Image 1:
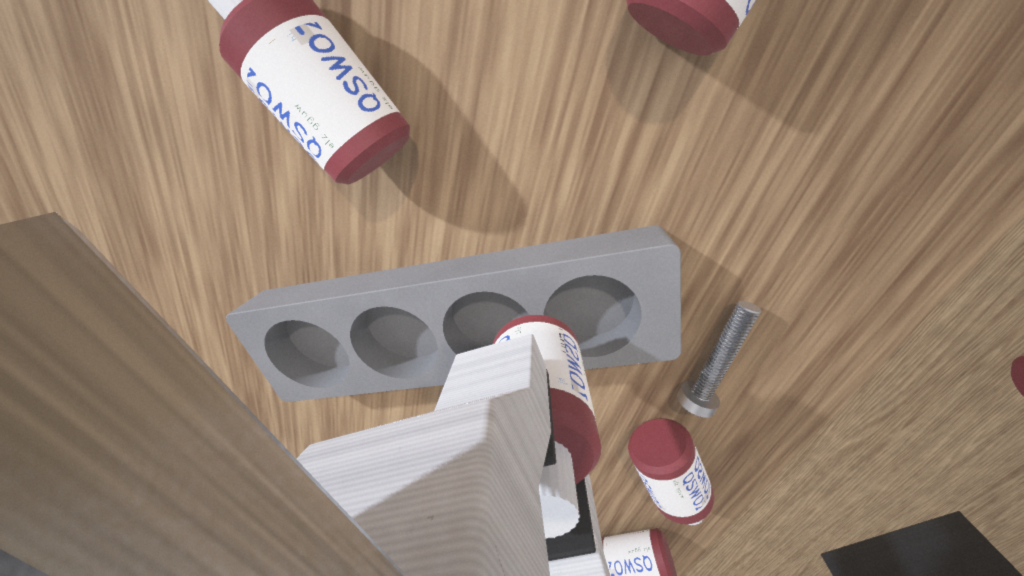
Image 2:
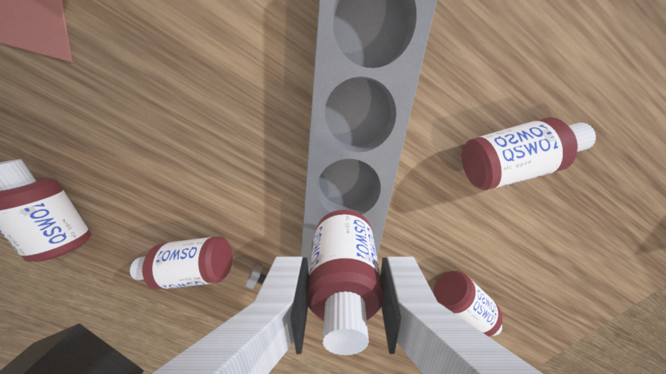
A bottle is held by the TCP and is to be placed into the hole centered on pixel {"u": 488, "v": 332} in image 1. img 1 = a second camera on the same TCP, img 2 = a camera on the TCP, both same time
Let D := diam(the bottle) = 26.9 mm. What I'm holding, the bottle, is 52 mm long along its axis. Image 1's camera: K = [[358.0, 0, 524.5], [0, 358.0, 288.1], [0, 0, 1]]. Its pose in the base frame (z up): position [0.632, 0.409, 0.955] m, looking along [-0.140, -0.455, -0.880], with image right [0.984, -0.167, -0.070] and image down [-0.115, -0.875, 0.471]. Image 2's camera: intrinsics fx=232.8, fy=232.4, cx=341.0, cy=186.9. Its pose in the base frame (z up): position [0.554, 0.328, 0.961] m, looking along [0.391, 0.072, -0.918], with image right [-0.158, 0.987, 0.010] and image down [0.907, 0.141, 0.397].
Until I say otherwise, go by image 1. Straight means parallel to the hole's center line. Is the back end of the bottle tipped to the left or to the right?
right

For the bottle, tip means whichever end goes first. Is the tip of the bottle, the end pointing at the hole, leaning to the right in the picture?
No

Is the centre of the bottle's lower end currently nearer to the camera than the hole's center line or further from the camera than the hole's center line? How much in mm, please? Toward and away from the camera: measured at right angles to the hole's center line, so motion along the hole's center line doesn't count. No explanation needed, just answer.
nearer, 6 mm

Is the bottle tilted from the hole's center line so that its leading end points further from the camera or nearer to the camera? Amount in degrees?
further, 2°

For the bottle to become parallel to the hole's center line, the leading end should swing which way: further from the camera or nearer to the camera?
nearer
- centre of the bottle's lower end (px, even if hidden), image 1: (535, 347)
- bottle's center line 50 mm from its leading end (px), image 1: (542, 506)
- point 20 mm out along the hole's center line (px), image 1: (477, 370)
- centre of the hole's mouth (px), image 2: (348, 189)
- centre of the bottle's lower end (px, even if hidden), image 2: (343, 230)
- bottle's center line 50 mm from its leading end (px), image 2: (345, 334)
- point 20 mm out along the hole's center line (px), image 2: (350, 208)
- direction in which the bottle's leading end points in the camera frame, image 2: [0.00, -0.46, 0.89]
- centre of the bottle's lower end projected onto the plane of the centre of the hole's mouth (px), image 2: (343, 218)
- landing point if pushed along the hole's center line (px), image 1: (536, 327)

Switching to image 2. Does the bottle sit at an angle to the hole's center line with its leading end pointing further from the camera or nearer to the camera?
nearer

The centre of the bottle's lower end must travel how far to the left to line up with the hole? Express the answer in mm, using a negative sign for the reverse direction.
-4
